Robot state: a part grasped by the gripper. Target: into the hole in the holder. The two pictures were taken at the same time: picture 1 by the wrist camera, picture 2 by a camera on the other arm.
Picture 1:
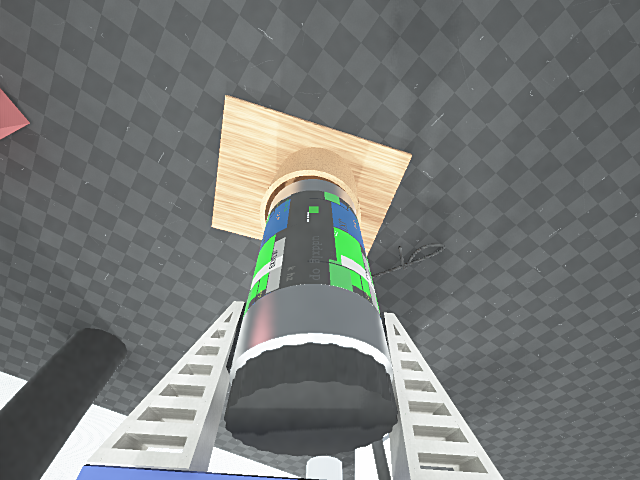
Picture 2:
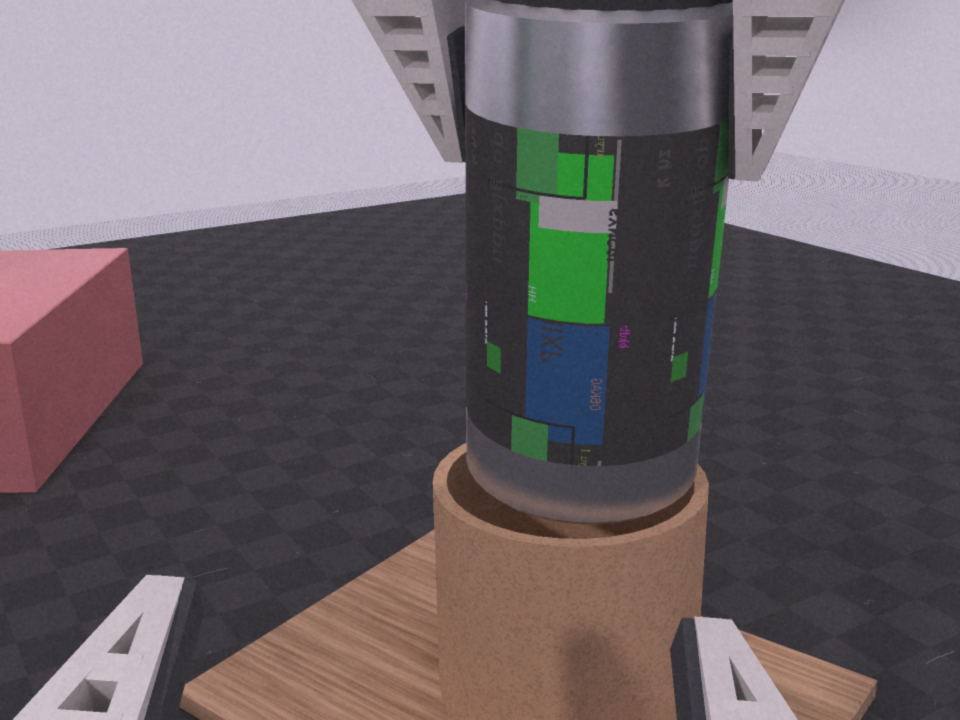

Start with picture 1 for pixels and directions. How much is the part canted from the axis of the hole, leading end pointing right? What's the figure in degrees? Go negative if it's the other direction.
-4

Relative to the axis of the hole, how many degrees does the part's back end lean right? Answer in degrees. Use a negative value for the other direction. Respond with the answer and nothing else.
4

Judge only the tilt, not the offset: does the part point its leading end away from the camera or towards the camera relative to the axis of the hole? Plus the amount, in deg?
Towards, 5 deg

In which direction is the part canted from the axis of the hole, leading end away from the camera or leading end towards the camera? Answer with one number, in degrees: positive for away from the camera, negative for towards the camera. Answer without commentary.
-5

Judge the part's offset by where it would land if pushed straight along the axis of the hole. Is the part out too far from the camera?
No

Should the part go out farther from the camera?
Yes

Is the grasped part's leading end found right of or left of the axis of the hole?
Right

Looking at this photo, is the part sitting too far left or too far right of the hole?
It's sitting too far right.
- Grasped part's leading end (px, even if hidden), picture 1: (312, 218)
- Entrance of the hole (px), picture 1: (310, 219)
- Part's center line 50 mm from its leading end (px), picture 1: (312, 266)
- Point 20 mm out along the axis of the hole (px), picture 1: (308, 233)
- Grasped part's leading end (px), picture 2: (580, 462)
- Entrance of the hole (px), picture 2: (569, 477)
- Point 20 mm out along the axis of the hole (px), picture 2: (570, 406)
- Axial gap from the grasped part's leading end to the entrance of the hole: 3 mm
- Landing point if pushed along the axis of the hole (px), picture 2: (580, 474)
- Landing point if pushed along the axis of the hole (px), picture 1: (313, 216)

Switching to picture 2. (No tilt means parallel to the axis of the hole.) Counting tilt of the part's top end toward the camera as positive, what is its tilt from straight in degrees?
6°

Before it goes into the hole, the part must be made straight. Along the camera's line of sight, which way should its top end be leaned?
Away from the camera
